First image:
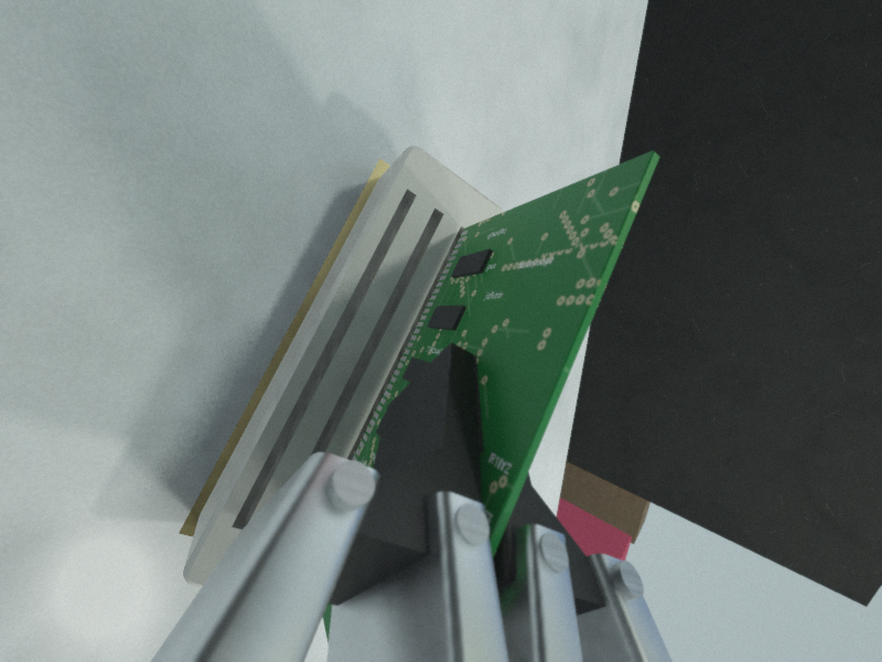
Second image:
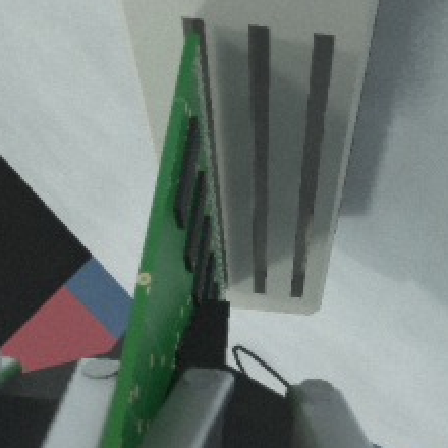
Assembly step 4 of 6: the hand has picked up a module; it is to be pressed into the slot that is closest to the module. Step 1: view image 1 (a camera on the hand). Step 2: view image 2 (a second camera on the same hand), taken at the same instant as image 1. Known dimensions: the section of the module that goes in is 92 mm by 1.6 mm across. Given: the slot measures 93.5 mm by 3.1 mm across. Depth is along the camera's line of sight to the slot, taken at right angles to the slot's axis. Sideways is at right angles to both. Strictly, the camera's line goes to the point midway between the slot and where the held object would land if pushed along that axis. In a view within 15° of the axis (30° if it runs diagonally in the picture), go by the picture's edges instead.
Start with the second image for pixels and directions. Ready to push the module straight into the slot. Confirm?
Yes. It's lined up and straight, so slide it straight in.
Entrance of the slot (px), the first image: (392, 378)
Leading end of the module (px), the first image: (393, 379)
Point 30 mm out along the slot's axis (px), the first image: (436, 401)
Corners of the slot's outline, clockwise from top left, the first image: (459, 228), (468, 234), (317, 545), (306, 542)
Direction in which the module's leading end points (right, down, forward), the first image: [-0.40, -0.04, 0.91]
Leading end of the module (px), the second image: (212, 201)
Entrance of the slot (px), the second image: (212, 193)
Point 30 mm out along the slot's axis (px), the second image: (187, 340)
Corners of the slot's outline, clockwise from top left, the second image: (182, 21), (204, 24), (229, 289), (216, 288)
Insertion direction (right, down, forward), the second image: [0.07, -0.90, 0.43]
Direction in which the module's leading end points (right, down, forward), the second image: [0.06, -0.90, 0.43]
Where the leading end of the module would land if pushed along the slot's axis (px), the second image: (213, 193)
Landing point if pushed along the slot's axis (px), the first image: (391, 378)
